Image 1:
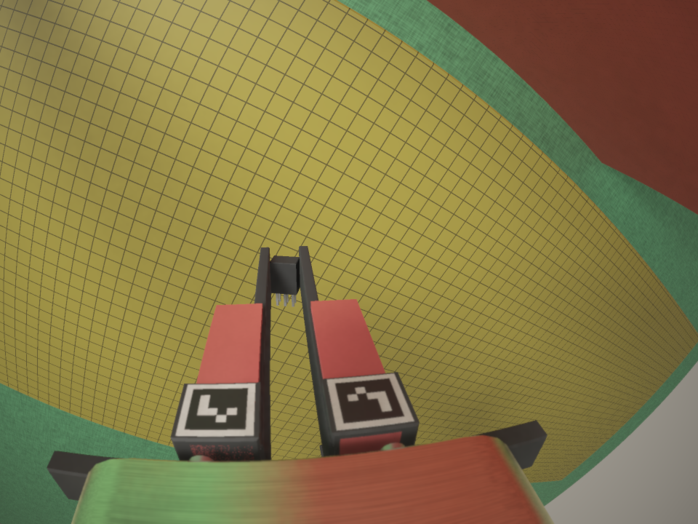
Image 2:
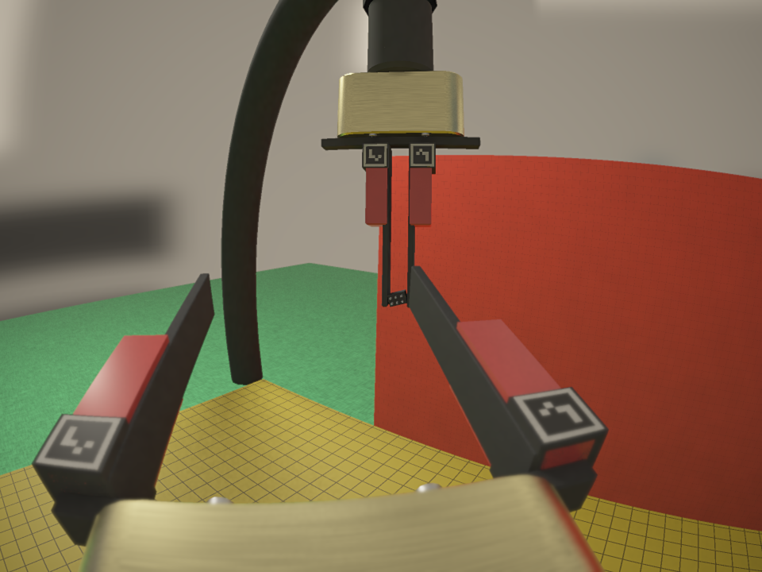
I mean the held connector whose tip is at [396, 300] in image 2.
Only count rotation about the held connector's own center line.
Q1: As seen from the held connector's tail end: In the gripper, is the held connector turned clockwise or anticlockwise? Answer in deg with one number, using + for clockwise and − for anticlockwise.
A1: +15
